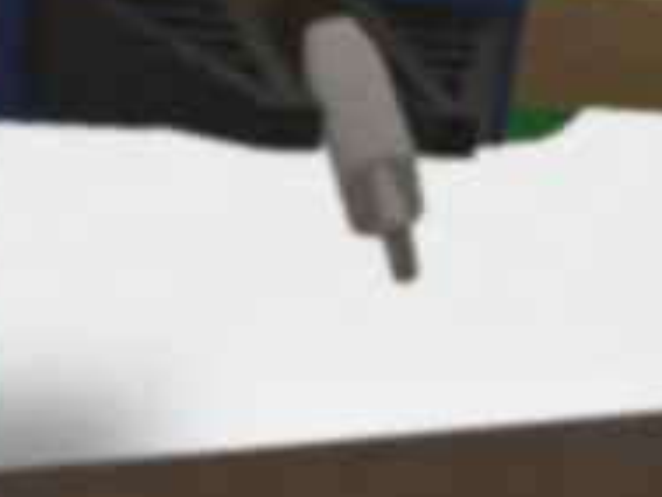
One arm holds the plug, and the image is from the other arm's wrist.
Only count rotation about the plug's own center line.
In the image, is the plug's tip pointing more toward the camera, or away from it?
Toward
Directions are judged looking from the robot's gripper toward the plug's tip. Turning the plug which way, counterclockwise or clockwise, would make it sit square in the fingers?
Counterclockwise
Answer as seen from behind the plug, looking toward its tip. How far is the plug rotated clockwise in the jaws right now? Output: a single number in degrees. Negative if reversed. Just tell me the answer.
24
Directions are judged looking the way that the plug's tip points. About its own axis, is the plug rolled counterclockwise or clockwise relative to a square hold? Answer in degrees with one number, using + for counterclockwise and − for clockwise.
-24
